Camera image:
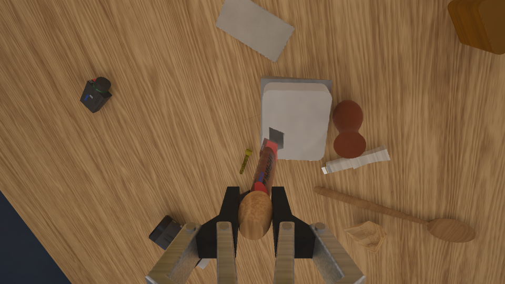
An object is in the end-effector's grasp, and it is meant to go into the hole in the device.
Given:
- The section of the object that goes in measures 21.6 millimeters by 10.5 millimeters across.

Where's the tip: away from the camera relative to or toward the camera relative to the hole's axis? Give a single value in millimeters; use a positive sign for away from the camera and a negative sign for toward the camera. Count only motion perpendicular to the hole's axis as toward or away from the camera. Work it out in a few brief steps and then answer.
Tip at [271, 149], hole at [276, 140]
Gap along the axis ≈ 24.2 mm
Pushed straight in, it lands at [271, 136]
Its miss has a component of 4.4 px toward the camera
Scale that way ≈ 1.02 px/mm
Offset = 4.4 / 1.02 = 4.3 mm
Final answer: -4.3
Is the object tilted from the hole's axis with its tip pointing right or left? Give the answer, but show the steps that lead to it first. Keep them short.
Tip at [271, 149]
50 mm back along its center line: [261, 190]
If it were straight, that would be at [268, 190]
The difference has a component of 7.2 px left
At about 1.64 px/mm, that's 7.2 / 1.64 = 4.4 mm
Its back end leans asin(4.4 / 50) = 5° that way, so its tip points right
Final answer: right
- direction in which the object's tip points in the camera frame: [0.17, -0.46, 0.87]
